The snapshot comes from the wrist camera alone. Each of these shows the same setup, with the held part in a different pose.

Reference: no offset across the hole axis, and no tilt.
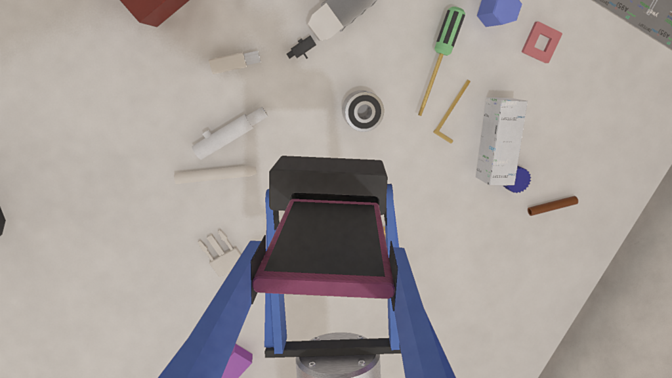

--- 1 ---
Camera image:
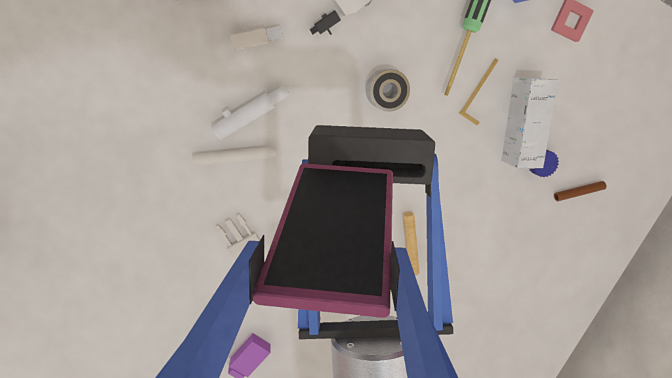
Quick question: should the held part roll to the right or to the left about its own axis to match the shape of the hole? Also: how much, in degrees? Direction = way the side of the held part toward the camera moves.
0.0°
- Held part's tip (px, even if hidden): (345, 171)
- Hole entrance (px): (378, 168)
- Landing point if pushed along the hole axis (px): (346, 169)
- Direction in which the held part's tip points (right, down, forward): [0.11, -0.56, 0.82]

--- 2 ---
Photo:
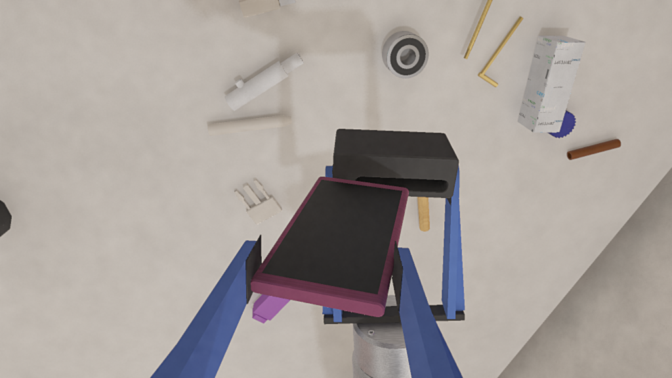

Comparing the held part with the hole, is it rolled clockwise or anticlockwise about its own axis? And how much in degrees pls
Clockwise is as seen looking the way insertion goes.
Clockwise, 0.2°
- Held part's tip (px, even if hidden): (362, 186)
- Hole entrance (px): (401, 184)
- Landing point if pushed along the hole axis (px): (362, 181)
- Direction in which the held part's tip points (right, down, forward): [0.23, -0.44, 0.87]

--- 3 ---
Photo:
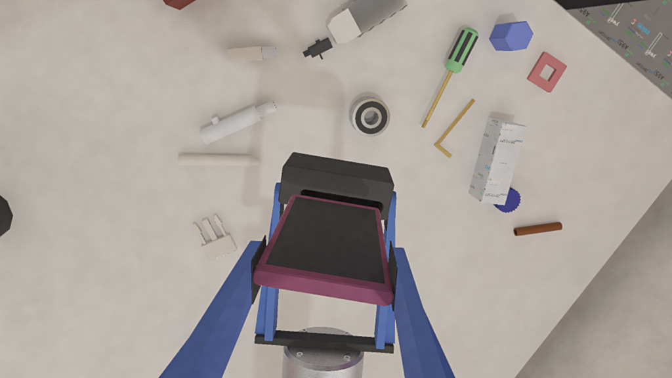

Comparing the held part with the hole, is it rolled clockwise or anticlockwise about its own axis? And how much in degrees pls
Clockwise, 0.2°
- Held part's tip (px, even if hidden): (335, 206)
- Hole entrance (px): (341, 201)
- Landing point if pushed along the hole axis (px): (336, 195)
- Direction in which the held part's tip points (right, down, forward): [0.03, -0.27, 0.96]

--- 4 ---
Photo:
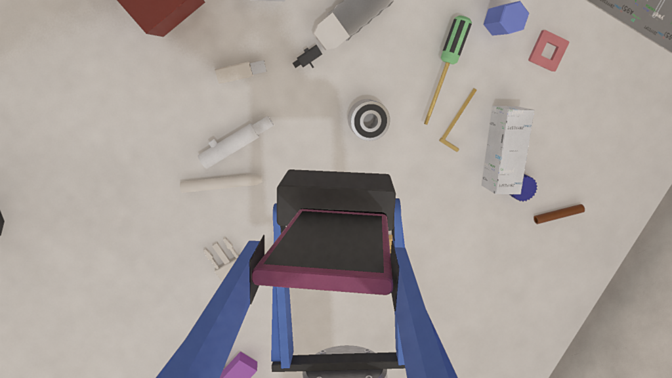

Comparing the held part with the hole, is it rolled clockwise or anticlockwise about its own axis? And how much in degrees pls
0.0°
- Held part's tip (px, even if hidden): (342, 217)
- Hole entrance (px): (342, 216)
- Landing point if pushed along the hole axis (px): (342, 212)
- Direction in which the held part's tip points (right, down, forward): [0.08, -0.18, 0.98]

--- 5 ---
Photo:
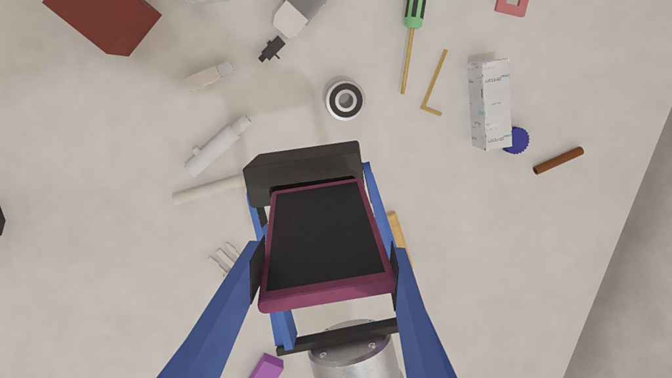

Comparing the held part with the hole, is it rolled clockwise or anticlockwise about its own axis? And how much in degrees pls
Clockwise, 0.7°
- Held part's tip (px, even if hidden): (317, 189)
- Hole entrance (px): (312, 187)
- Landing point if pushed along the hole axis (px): (318, 184)
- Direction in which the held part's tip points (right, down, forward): [-0.09, -0.41, 0.91]

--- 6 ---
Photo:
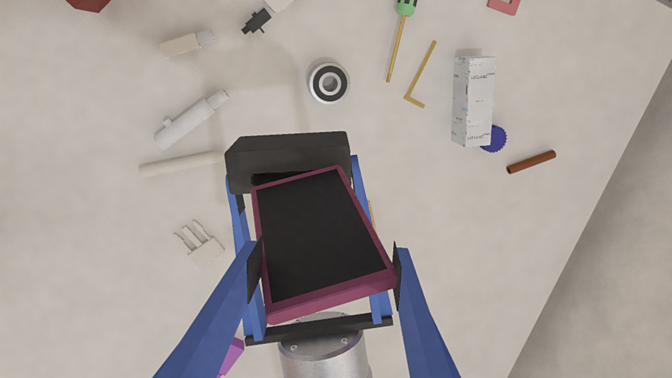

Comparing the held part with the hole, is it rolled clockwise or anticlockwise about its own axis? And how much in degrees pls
Anticlockwise, 8.4°
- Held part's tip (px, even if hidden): (296, 180)
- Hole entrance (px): (297, 178)
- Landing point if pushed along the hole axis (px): (297, 177)
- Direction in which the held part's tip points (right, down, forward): [-0.24, -0.49, 0.84]

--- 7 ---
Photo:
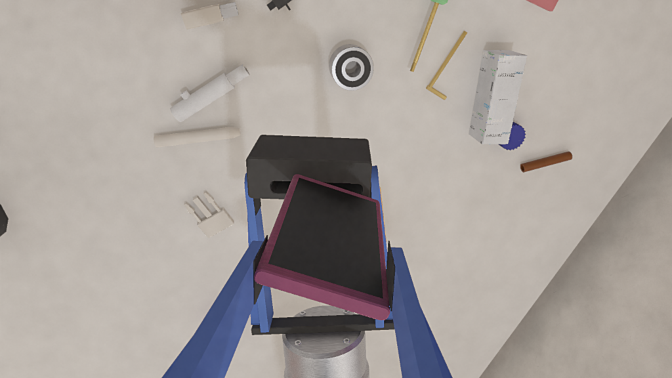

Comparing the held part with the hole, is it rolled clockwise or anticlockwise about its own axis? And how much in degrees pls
Clockwise, 16.5°
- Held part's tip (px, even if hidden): (336, 191)
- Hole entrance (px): (316, 188)
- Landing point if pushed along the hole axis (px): (336, 191)
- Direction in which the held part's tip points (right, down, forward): [0.04, -0.39, 0.92]
